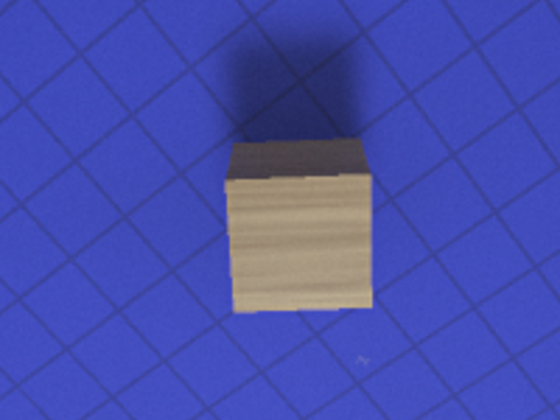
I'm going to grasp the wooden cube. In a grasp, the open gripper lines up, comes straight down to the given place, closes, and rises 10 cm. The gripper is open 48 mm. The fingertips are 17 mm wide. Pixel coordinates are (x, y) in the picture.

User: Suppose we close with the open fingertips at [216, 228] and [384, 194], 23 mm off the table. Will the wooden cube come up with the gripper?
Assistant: Yes
